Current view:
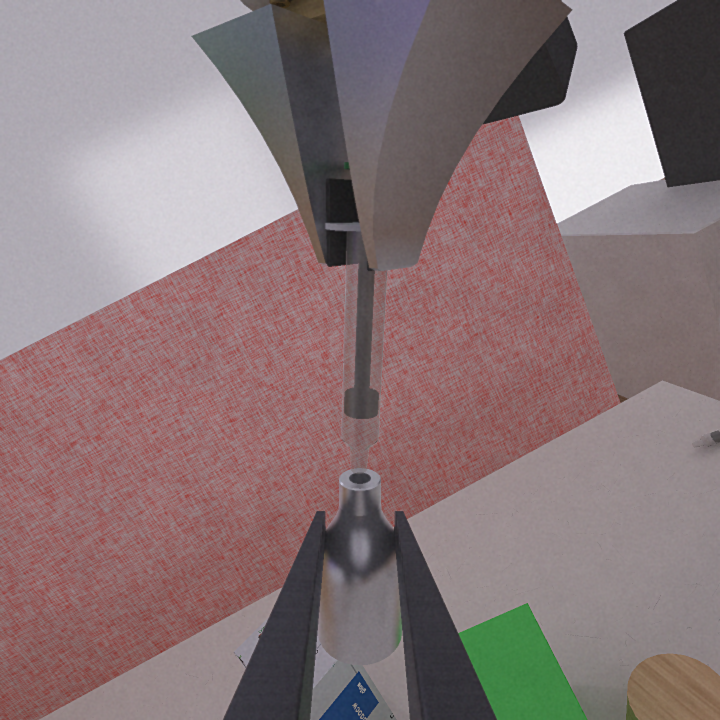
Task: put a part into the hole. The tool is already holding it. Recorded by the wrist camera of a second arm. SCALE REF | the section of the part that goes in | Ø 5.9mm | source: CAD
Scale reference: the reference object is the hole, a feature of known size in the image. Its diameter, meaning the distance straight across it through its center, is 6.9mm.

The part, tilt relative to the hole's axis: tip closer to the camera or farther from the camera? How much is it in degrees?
1° farther
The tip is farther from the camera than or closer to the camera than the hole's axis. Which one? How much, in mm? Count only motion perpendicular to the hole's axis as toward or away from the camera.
0.7 mm closer
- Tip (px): [358, 470]
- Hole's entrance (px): [359, 478]
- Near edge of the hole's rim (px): [360, 483]
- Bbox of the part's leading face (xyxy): [351, 466, 366, 474]
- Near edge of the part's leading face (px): [358, 474]
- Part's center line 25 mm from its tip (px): [361, 394]
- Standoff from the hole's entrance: 3.2 mm
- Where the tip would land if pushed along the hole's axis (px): [358, 479]
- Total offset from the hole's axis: 0.8 mm
